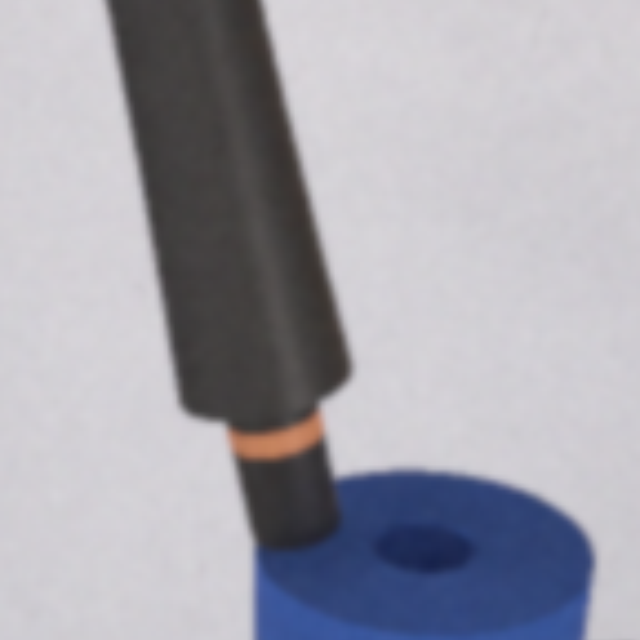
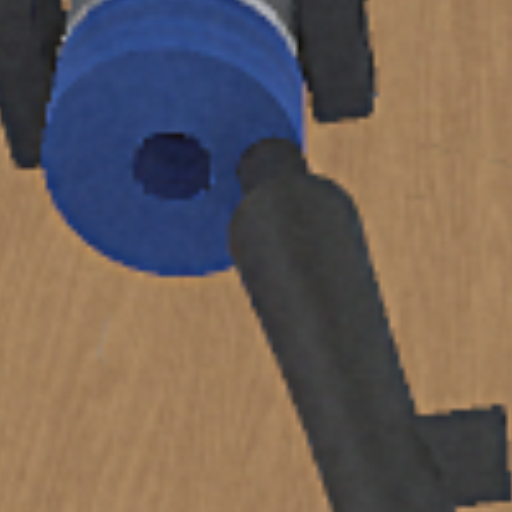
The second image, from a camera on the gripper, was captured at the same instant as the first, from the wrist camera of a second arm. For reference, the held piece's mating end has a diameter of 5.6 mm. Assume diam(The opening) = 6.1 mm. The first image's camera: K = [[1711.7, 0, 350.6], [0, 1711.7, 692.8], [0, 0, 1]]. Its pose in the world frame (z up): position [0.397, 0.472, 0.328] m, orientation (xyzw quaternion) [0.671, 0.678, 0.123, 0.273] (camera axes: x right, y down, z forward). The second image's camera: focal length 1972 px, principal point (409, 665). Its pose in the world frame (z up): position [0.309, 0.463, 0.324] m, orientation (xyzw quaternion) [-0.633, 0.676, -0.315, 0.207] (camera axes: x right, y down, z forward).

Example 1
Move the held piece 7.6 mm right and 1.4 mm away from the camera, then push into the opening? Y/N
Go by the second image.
No. That move goes the wrong way. Swing the held piece's rear end 12 deg left and 2 deg away from the camera, pivoting on its tip. Shift the held piece 7.6 mm left and 1.4 mm away from the camera. Then push it straight in.
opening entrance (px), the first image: (424, 545)
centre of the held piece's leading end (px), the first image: (297, 529)
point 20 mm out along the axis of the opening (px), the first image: (447, 217)
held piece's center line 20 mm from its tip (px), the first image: (226, 201)
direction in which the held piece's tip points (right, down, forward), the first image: [0.17, 0.82, 0.54]
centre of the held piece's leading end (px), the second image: (271, 167)
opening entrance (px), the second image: (173, 168)
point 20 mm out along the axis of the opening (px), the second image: (157, 320)
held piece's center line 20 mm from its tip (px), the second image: (322, 314)
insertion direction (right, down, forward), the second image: [-0.03, -0.72, 0.70]
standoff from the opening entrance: 0.7 mm
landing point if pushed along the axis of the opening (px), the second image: (271, 162)
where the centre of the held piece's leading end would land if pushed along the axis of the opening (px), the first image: (296, 539)
